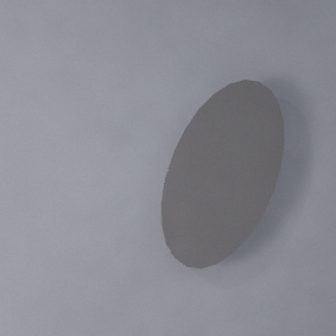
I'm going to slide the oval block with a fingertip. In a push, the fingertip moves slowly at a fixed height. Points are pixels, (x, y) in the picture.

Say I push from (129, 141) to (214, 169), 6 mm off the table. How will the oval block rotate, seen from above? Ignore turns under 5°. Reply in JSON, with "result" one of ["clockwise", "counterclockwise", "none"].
{"result": "none"}

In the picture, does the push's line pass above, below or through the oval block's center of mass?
Through it

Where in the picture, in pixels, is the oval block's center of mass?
(221, 173)

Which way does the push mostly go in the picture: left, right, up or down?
right
